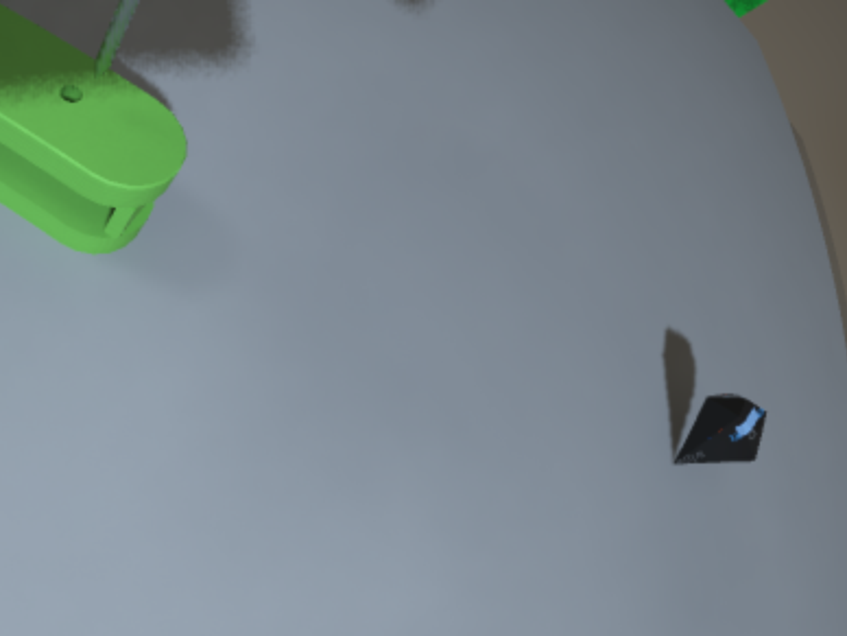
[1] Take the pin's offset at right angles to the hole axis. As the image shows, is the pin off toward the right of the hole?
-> Yes
